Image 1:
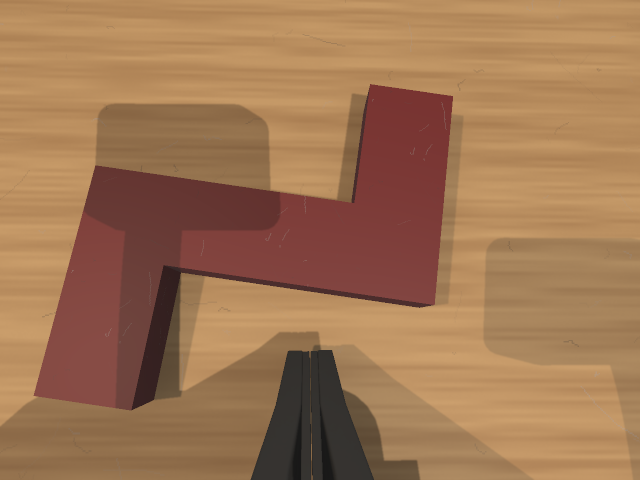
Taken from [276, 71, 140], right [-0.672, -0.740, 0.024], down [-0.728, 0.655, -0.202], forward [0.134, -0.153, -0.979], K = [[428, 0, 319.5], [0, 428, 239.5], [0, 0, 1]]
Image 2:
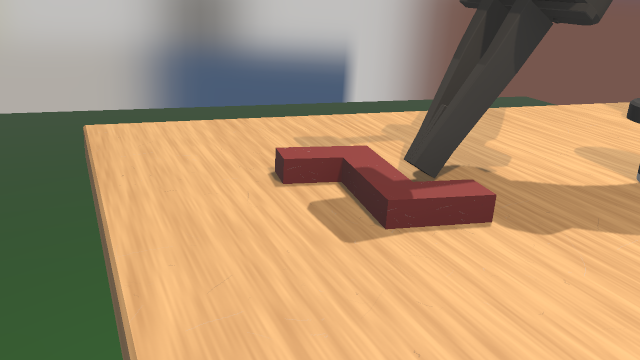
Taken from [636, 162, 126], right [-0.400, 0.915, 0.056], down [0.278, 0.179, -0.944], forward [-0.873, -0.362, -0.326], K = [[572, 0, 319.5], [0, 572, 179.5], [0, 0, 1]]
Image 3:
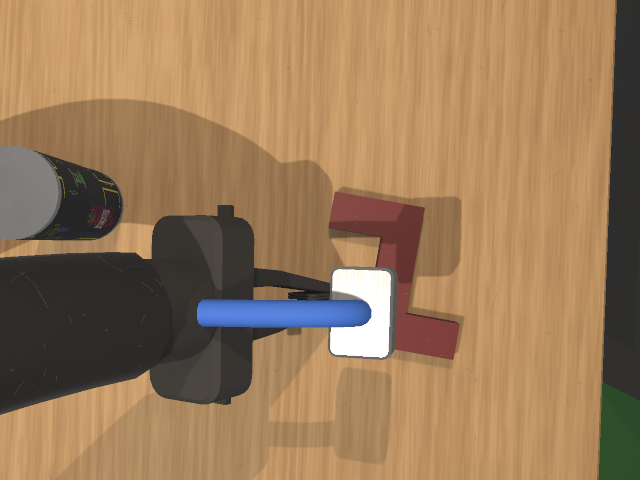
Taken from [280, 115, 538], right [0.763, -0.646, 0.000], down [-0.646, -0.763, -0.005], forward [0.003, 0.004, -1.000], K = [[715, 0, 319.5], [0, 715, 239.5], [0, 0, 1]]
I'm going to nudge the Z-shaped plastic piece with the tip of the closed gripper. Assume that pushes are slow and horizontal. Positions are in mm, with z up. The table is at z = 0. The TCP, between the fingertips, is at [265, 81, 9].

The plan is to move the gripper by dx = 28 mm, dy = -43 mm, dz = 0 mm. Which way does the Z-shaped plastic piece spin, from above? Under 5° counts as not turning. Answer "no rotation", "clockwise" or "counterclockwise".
counterclockwise
